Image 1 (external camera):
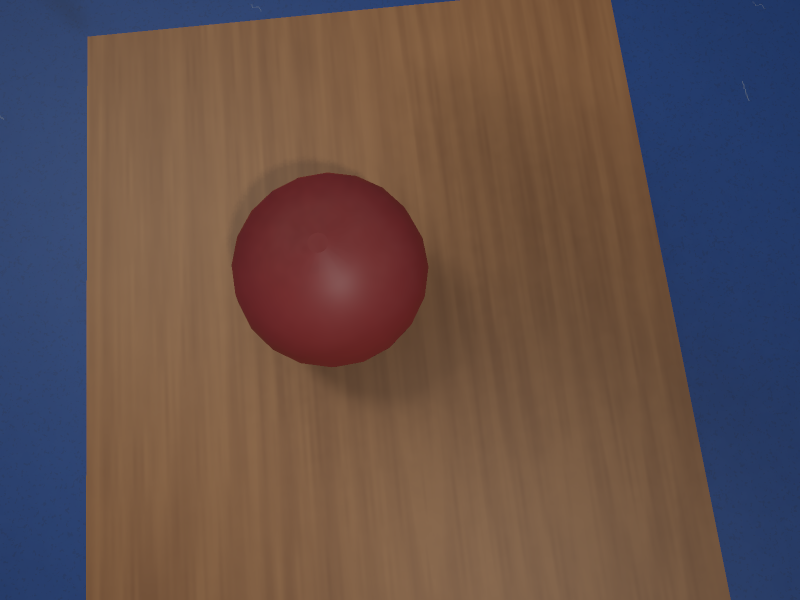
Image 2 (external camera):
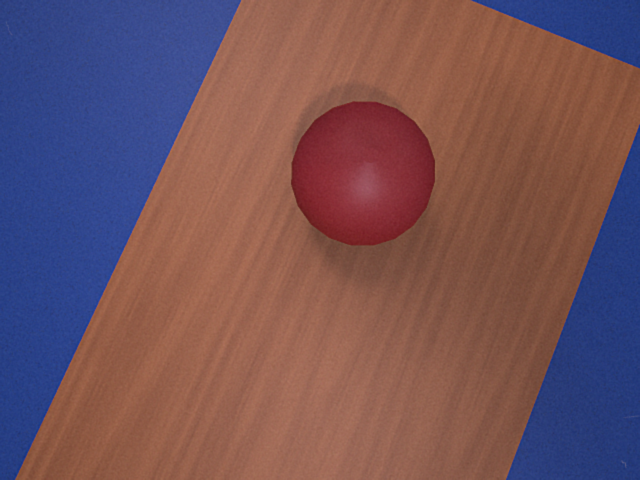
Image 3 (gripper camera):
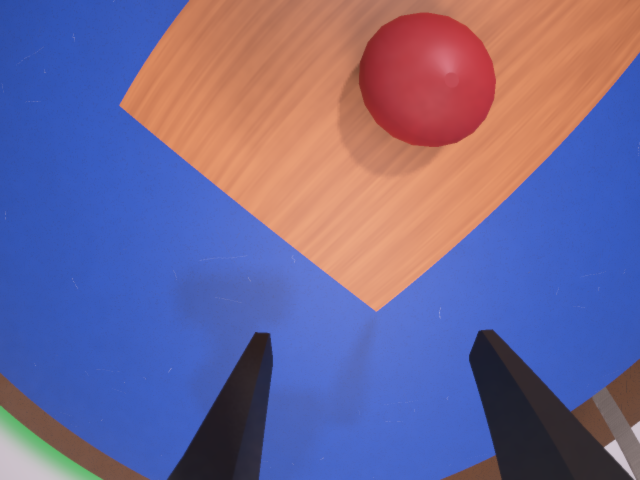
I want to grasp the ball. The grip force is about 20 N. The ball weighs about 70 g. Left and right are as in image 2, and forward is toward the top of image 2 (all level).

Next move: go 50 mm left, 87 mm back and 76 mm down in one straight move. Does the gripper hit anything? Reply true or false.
true
